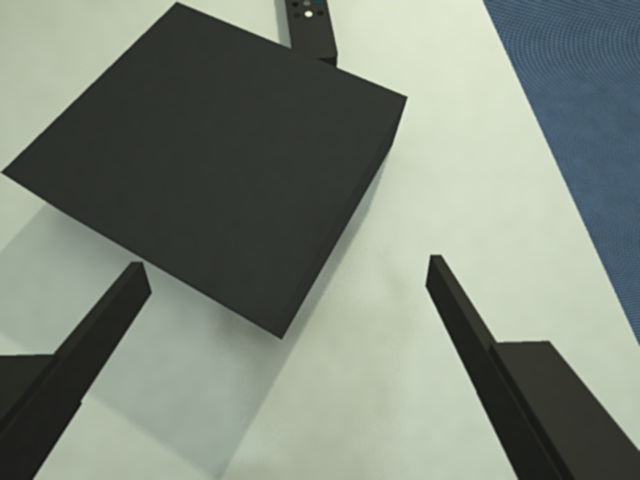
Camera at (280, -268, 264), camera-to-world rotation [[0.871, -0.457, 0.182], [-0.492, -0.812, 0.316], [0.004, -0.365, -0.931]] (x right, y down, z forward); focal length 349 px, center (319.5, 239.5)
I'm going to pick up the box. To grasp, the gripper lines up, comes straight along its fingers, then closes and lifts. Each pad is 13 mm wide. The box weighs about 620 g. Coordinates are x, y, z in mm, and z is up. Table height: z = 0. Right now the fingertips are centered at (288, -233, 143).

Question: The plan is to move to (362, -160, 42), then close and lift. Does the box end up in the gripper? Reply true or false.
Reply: false

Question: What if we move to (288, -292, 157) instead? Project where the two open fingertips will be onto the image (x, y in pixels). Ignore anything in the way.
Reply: (198, 448) and (569, 436)

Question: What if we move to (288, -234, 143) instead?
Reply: (149, 279) and (429, 272)
